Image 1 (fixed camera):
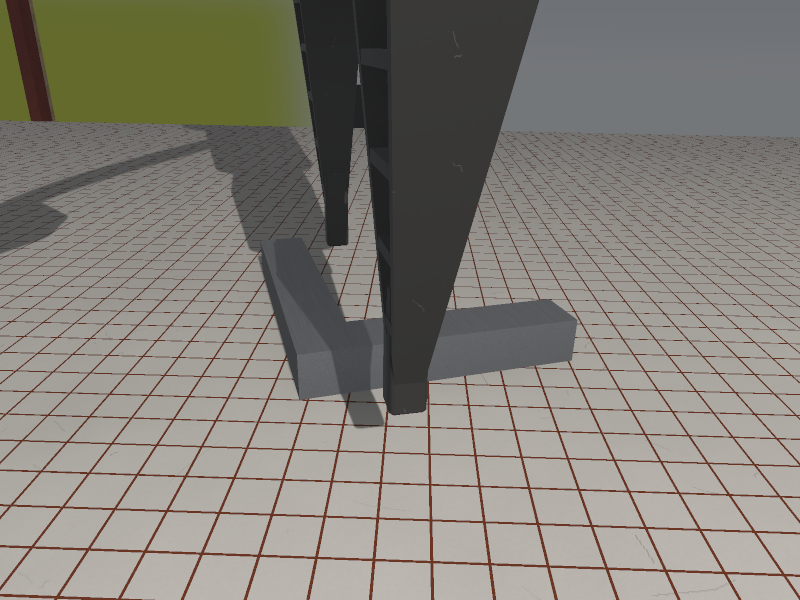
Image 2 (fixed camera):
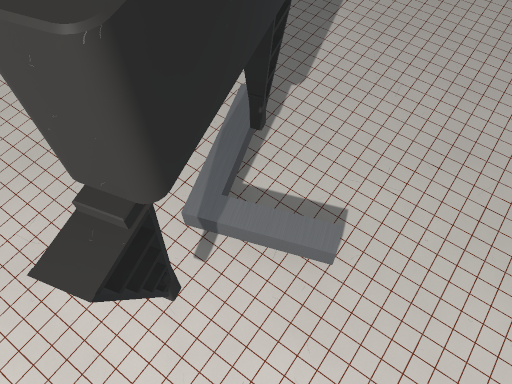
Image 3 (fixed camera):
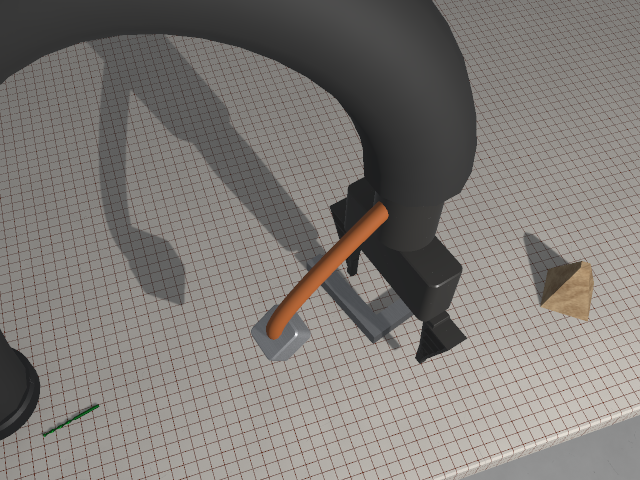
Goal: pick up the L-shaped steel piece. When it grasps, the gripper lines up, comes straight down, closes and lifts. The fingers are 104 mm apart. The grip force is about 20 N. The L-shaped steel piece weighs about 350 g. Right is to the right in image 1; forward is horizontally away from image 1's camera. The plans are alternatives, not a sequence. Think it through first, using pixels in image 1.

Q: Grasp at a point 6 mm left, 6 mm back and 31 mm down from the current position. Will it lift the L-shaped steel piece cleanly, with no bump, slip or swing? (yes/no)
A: Open fingertips: [323, 329] and [372, 527]
Their height above the table: -7 mm
Way in: a finger hits the L-shaped steel piece at [311, 271].
Answer: no

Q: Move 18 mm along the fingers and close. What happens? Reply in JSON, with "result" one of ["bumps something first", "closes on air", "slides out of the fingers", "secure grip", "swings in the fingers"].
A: Open fingertips: [339, 291] and [398, 462]
Their height above the table: 6 mm
Way in: clear.
The fingers overlap it by 8 mm from their tips.
Width at the pads: 19 mm
Once gripped, the pads press on it head-on.
Weight: about 350 g
Center of mass: [359, 315], 30 mm horizontally from the middle of where it's gripped
The pads can hold that.
Answer: {"result": "secure grip"}

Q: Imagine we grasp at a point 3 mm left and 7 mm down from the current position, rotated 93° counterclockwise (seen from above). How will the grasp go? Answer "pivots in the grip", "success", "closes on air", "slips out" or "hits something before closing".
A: Open fingertips: [162, 339] and [511, 305]
Their height above the table: 18 mm
Way in: clear.
Between the pads: nothing. They close 3 mm short of it.
Answer: closes on air

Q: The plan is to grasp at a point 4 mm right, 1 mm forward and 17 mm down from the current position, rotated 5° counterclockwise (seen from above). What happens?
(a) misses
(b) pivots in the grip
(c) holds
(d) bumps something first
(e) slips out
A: Open fingertips: [338, 289] and [437, 454]
Their height above the table: 7 mm
Way in: clear.
The fingers overlap it by 7 mm from their tips.
Width at the pads: 17 mm
Once gripped, the pads press on it head-on.
Weight: about 350 g
Center of mass: [359, 315], 27 mm horizontally from the middle of where it's gripped
The pads can hold that.
Answer: c
